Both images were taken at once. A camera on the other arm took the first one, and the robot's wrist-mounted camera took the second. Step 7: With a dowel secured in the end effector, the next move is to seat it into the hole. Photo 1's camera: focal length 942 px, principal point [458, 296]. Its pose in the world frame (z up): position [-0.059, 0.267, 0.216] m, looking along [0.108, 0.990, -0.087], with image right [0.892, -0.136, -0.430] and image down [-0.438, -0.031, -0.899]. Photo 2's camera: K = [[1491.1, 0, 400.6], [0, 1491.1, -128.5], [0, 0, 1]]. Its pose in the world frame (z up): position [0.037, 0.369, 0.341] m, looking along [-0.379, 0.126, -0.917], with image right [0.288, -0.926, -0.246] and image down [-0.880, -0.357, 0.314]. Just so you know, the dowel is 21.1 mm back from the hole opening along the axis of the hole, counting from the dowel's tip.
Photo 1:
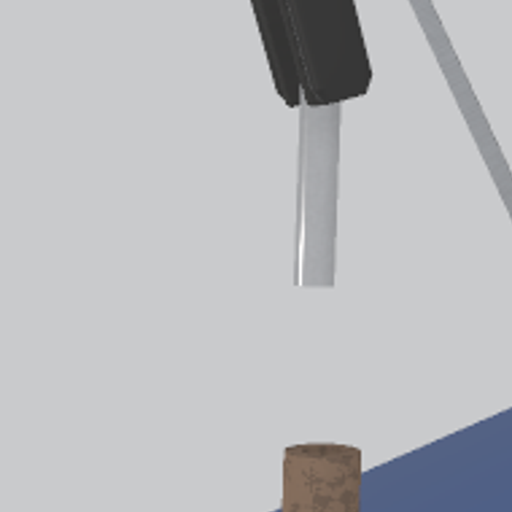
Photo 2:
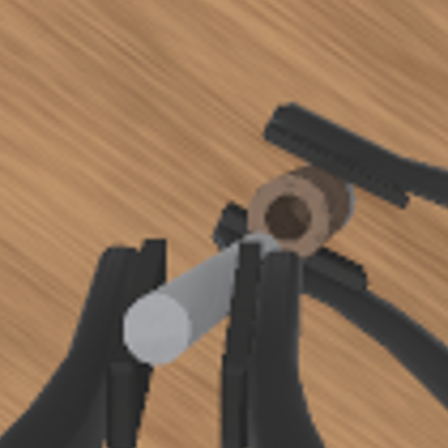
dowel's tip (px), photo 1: [314, 286]
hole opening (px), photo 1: [322, 450]
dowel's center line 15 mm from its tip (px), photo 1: [318, 167]
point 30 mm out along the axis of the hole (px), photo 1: [331, 217]
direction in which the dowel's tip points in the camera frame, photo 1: [-0.04, 1.00, 0.03]
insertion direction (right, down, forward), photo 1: [-0.04, 1.00, 0.03]
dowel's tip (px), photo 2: [258, 258]
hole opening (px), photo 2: [288, 218]
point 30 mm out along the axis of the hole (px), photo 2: [240, 246]
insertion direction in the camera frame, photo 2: [0.08, 0.13, 0.99]
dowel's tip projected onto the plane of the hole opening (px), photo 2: [290, 236]
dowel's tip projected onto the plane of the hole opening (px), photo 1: [308, 452]
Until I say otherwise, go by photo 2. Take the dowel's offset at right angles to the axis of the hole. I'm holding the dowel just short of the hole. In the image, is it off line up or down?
down
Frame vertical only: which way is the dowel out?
Toward the bottom
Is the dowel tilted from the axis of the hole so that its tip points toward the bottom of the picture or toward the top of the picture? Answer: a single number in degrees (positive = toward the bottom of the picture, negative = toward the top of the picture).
0
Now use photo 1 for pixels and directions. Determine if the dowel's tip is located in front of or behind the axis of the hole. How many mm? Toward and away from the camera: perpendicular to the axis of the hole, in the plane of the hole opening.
1 mm in front
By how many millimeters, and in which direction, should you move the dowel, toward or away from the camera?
1 mm away from the camera
